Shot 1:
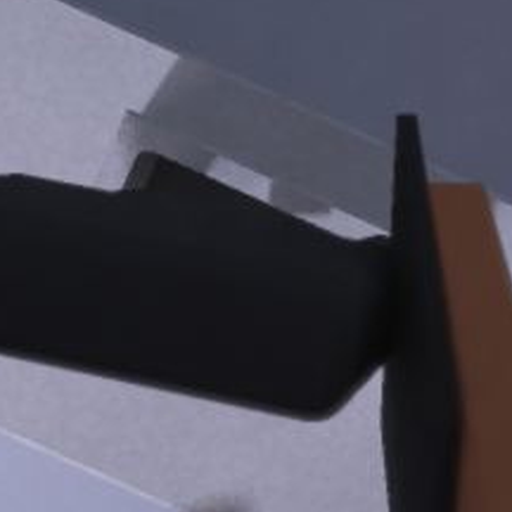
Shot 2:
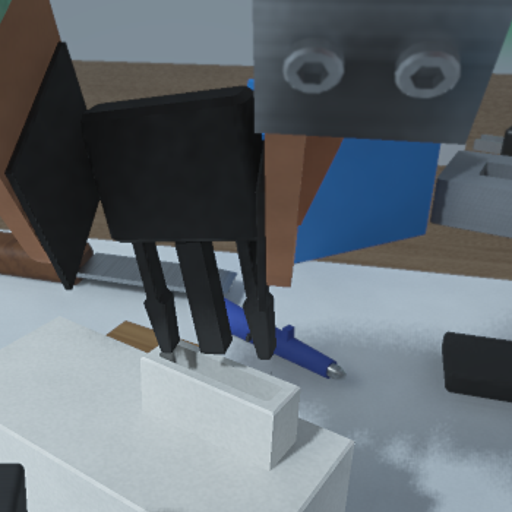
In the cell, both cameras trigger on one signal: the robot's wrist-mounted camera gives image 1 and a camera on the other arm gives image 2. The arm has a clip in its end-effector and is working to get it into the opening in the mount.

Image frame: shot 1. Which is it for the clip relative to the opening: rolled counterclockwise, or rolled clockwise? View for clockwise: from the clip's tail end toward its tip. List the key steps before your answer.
Across its tip, its midline runs from (259, 269) to (269, 212)
Matched to the opening, that would run from (253, 267) to (276, 214)
So it's rolled about 14° counterclockwise
Answer: Counterclockwise
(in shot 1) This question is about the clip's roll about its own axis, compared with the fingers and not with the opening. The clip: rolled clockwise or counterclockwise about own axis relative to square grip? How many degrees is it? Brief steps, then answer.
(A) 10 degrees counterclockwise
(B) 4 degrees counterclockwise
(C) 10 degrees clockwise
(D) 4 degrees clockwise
Across its tip, its midline runs from (259, 269) to (269, 212)
Square in the fingers, that would run from (264, 270) to (264, 212)
So it's rolled about 10° clockwise
Answer: C
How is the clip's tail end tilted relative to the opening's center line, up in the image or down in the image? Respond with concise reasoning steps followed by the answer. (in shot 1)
Tip at (264, 241)
30 mm back along its center line: (155, 280)
If it were straight, that would be at (263, 249)
The difference has a component of 31.9 px down in the image
At about 18.59 px/mm, that's 31.9 / 18.59 = 1.7 mm
Its tail end leans asin(1.7 / 30) = 3° that way, so its tip points up in the image
Answer: Down
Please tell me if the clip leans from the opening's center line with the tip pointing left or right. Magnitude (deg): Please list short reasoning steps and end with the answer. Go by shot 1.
Tip at (264, 241)
30 mm back along its center line: (155, 280)
If it were straight, that would be at (263, 249)
The difference has a component of 108.4 px left
At about 18.59 px/mm, that's 108.4 / 18.59 = 5.8 mm
Its tail end leans asin(5.8 / 30) = 11° that way, so its tip points right
Answer: Right, 11 degrees
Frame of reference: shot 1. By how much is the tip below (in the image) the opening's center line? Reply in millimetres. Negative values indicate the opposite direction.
0.1
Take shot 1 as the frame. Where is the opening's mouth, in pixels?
(266, 239)
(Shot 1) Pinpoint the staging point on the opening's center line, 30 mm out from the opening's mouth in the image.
(265, 246)
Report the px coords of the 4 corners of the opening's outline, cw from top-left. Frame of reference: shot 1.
(141, 145), (419, 271), (391, 332), (113, 206)
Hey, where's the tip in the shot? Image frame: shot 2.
(217, 348)
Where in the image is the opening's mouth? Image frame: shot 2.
(217, 370)
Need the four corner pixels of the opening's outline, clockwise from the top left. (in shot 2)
(156, 355), (173, 343), (283, 387), (268, 402)
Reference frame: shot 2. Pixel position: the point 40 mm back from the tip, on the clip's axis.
(164, 113)
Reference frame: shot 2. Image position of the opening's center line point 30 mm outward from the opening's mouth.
(221, 203)
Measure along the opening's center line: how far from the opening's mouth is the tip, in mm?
4.4 mm
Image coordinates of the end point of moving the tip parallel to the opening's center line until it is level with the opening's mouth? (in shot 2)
(216, 371)
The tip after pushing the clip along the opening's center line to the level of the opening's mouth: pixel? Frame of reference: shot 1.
(264, 240)
